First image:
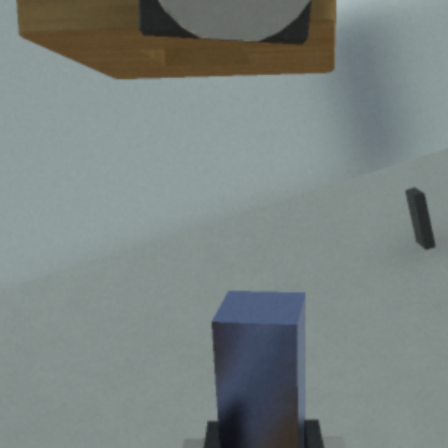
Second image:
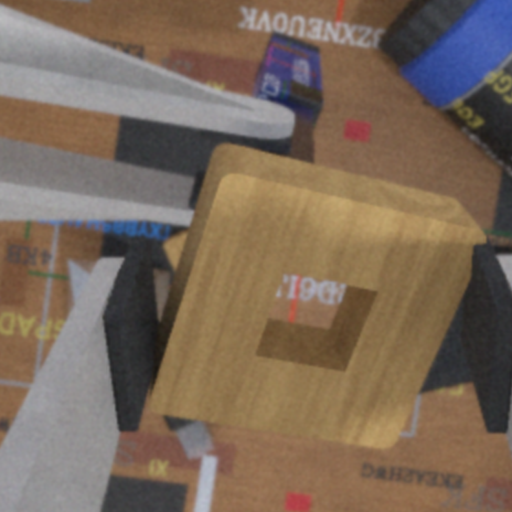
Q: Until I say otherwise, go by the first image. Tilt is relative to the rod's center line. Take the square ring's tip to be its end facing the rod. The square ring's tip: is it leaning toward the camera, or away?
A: toward
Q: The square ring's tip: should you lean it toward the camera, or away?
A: away
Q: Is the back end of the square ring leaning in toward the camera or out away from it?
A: away
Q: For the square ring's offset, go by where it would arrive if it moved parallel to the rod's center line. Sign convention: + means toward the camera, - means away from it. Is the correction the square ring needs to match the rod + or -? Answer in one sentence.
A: The correction is +.
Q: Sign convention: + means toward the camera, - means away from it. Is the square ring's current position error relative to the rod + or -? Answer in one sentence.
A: The error is -.
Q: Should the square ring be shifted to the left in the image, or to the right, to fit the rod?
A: It should be shifted to the right.
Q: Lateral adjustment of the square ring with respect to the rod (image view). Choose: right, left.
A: Right
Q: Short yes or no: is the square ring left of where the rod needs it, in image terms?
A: Yes
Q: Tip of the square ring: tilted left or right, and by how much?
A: Left by 3°
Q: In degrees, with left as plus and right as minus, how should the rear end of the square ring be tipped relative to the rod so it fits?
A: +3°
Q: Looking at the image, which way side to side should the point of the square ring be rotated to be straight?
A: Right
